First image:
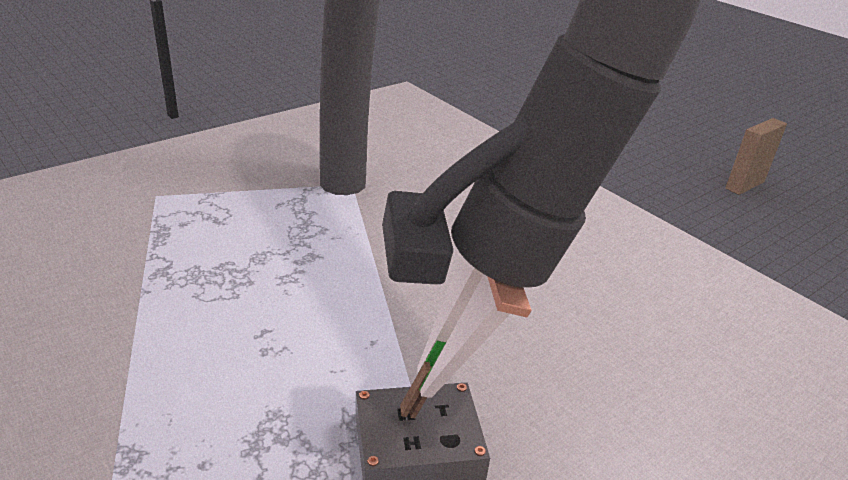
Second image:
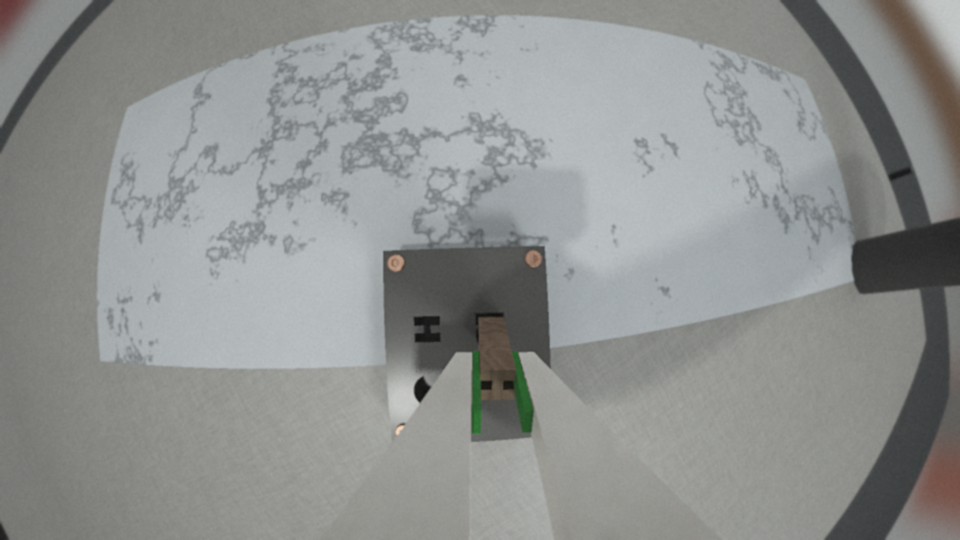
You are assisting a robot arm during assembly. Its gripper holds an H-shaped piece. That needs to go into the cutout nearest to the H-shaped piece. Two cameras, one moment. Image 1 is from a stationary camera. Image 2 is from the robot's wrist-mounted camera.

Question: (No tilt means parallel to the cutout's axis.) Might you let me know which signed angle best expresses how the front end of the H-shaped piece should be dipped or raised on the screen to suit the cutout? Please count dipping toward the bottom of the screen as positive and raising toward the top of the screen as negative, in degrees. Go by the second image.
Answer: +18°
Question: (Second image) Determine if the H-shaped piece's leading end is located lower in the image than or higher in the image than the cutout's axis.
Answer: lower
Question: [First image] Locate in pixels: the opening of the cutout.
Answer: (406, 413)
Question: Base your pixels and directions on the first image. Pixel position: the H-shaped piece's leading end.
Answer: (407, 411)
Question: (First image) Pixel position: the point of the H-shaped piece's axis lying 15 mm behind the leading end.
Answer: (416, 397)
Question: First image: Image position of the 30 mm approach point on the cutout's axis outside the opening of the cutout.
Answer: (408, 381)
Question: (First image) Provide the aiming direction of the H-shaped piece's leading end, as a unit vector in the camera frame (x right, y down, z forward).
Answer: [-0.37, 0.76, 0.53]
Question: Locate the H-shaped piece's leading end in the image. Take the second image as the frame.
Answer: (490, 329)
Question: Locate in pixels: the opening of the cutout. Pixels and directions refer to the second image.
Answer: (490, 327)
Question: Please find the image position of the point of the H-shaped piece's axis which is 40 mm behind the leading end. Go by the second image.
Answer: (496, 379)
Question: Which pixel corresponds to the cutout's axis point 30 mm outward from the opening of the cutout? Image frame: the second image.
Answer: (498, 330)
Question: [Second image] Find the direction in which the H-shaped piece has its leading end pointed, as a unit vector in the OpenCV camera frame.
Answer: [-0.01, -0.20, 0.98]
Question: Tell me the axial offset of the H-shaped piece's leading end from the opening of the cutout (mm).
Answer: 1.9 mm
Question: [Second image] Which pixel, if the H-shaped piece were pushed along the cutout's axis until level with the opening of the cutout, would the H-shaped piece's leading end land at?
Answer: (490, 328)
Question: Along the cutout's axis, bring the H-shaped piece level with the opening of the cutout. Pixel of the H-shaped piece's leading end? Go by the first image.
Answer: (407, 413)
